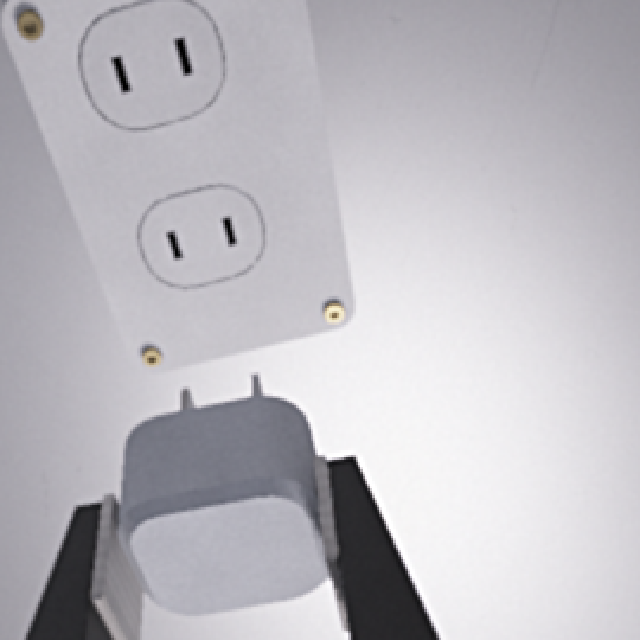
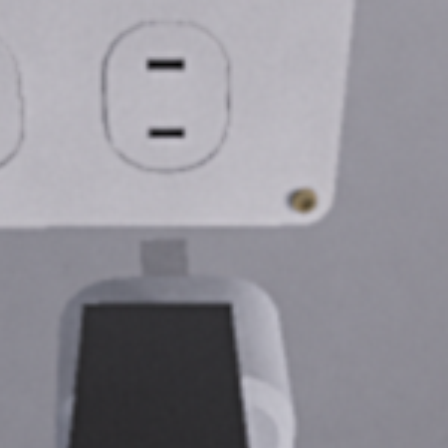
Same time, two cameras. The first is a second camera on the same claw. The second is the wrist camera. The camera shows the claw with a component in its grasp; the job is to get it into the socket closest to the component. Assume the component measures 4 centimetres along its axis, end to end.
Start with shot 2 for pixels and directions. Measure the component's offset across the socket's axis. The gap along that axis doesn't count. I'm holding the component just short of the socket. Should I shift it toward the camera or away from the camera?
I should shift it away from the camera.
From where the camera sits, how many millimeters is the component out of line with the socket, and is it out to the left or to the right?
1 mm, to the left
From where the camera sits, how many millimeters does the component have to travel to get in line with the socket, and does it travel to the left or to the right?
1 mm, to the right
